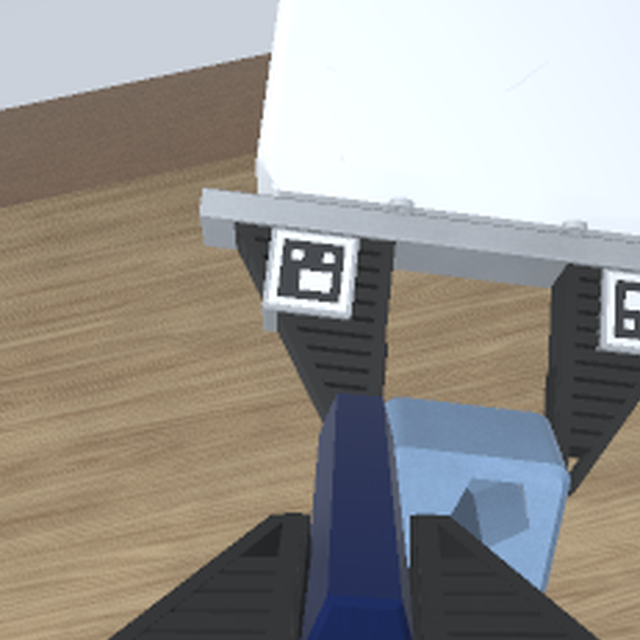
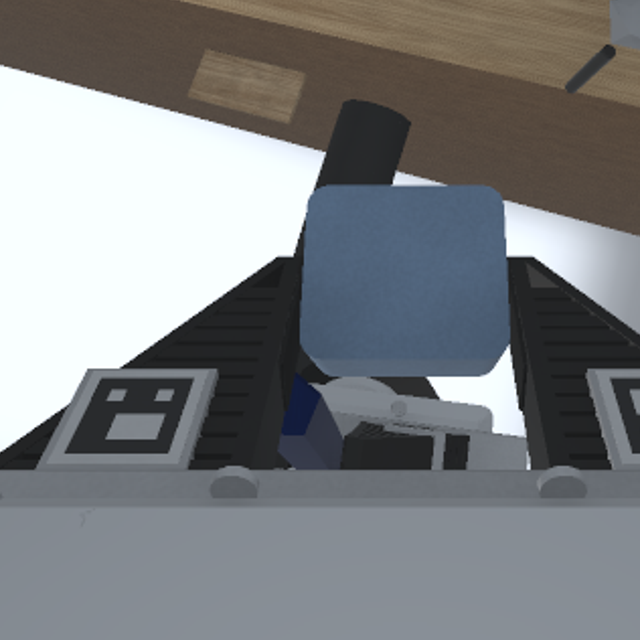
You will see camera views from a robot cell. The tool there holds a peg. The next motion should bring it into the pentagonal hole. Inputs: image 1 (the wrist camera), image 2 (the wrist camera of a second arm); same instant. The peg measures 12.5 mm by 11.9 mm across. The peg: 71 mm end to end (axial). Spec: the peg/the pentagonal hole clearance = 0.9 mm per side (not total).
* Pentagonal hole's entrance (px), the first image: (491, 512)
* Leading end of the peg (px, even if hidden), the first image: (357, 423)
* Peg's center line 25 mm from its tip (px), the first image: (358, 479)
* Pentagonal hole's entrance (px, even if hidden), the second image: (425, 323)
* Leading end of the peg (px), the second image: (285, 403)
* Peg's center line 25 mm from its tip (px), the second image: (303, 428)
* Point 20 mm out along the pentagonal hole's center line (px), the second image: (424, 341)
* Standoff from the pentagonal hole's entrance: 0.7 mm
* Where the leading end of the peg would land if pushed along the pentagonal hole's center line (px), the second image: (284, 402)
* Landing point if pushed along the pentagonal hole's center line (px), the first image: (357, 422)
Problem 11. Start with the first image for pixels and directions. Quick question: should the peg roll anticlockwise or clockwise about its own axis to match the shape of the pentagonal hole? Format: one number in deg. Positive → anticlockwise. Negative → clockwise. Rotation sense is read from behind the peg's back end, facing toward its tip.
-2
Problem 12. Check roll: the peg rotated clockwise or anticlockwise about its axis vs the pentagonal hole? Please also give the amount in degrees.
2° anticlockwise
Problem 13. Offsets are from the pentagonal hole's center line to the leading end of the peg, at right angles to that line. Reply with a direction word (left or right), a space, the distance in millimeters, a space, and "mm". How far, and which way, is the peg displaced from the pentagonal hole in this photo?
left 21.1 mm
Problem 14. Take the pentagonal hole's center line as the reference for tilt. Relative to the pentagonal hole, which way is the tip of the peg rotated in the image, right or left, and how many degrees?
Left, 2 degrees
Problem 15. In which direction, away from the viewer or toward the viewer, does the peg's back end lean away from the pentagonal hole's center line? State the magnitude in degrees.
6° toward
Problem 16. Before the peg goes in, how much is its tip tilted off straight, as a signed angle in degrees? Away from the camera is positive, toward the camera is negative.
+6°
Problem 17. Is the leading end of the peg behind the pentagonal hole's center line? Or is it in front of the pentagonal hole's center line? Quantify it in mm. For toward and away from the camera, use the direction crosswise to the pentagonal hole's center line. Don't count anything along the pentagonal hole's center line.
19.9 mm in front
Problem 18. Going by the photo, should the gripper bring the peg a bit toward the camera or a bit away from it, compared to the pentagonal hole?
A bit away from the camera, 19.9 mm.
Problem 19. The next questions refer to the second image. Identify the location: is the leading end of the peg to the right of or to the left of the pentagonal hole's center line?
Left
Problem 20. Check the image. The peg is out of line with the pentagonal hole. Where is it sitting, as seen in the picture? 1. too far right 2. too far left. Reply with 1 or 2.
2
